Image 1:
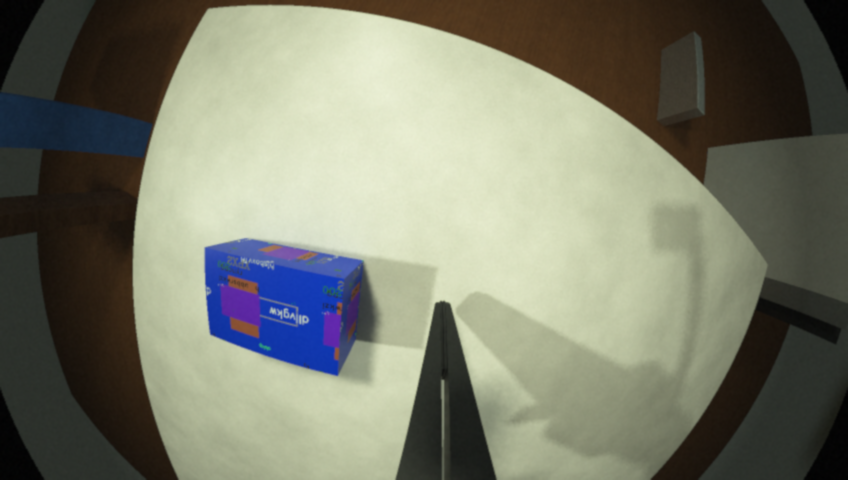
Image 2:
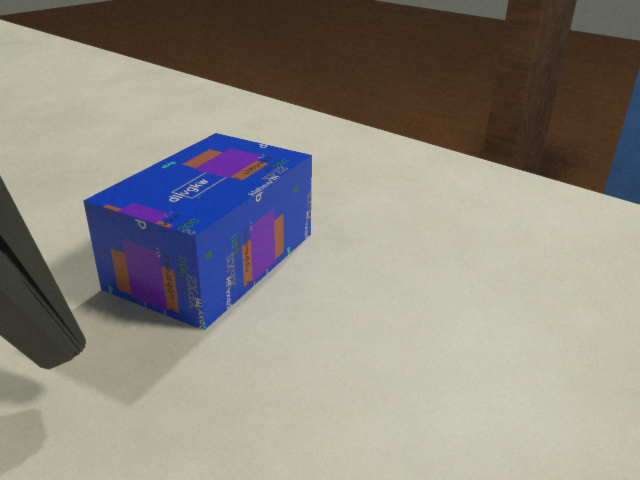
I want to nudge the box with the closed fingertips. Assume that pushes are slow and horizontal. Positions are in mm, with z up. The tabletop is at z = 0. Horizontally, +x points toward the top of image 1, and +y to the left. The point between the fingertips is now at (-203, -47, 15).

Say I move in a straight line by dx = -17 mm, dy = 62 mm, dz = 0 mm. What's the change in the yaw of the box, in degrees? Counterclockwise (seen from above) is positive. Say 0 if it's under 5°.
-17

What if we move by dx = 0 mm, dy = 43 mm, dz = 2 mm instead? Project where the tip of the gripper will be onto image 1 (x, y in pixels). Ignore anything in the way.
(355, 309)

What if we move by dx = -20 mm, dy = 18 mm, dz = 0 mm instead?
(406, 343)

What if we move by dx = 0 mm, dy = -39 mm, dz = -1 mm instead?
(514, 305)
